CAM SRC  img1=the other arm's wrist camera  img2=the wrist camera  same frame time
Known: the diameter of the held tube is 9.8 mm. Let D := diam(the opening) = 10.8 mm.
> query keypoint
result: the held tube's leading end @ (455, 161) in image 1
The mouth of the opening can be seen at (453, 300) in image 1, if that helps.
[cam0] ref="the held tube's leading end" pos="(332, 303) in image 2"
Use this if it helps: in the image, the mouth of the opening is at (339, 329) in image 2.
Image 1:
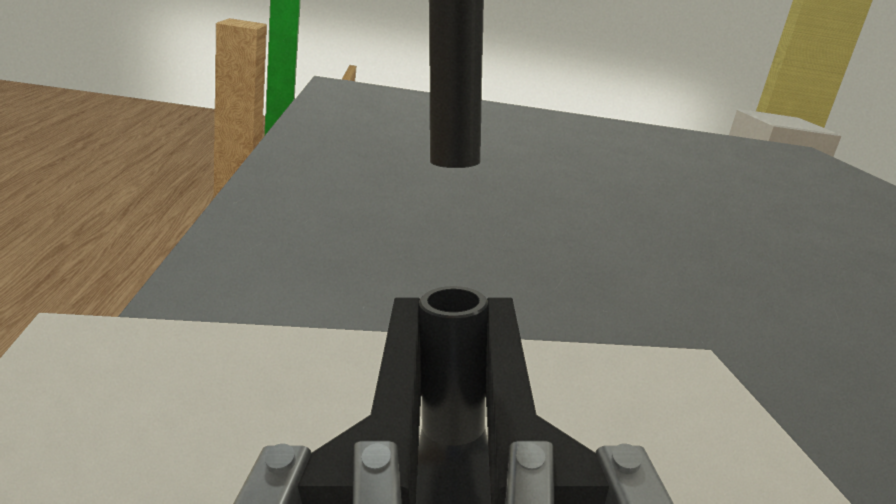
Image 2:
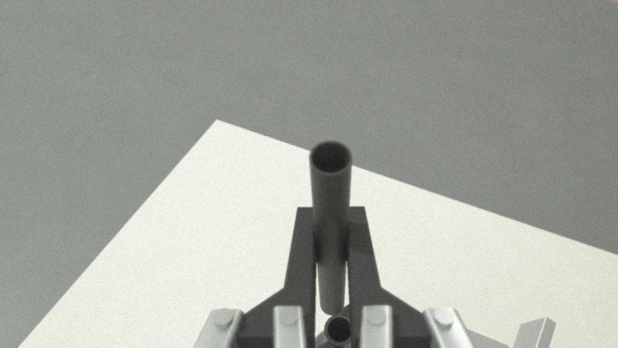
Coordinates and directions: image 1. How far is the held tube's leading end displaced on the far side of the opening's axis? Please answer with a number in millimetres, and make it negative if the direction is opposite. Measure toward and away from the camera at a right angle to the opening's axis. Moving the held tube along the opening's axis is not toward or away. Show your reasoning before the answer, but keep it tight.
Image 1: tip at (455, 161), opening at (453, 300)
Image 2: tip at (332, 303), opening at (339, 329)
Let g be the gap along the axis, d the offset away from image 1's camera, and s the offset to the right in image 1
s ≈ 0.3 mm
In image 1 it looks 26.8 mm out along the axis: 0.89 g + 0.45 d = 26.8
In image 2 it looks -3.3 mm across the axis (right is positive): -0.88 d + 0.47 s = -3.3
Solving: g = 28.1 mm, d = 3.9 mm
Answer: 3.9
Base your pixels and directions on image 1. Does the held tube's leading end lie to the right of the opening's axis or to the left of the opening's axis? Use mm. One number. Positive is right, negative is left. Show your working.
Tip at (455, 161), opening at (453, 300)
Gap along the axis ≈ 28.1 mm
Pushed straight in, it lands at (455, 291)
Its miss has a component of 1.6 px right
Scale that way ≈ 4.81 px/mm
Offset = 1.6 / 4.81 = 0.3 mm
Answer: 0.3
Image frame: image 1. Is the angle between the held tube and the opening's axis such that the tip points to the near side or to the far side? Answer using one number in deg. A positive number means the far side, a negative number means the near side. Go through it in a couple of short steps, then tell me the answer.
If it were straight, the held tube would be seen about 75° from end-on
It's seen about 75° from end-on
Its rear end leans 75 - 75 = 0°
Answer: 0
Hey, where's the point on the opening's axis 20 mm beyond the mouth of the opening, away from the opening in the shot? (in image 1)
(453, 207)
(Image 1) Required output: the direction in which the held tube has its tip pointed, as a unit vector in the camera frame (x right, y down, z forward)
[-0.01, 0.93, 0.38]
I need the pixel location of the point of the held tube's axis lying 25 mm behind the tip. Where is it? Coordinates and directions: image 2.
(331, 279)
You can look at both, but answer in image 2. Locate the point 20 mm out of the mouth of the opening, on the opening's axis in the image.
(340, 315)
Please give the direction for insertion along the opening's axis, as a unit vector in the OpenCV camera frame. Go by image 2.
[0.04, 0.57, 0.82]
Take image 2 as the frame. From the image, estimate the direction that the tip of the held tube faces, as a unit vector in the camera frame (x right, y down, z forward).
[0.04, 0.58, 0.82]
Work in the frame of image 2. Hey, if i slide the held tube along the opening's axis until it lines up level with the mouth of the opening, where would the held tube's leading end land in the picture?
(332, 324)
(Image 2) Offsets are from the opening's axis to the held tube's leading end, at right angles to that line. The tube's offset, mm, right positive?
-3.3 mm
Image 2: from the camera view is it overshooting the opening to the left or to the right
to the left
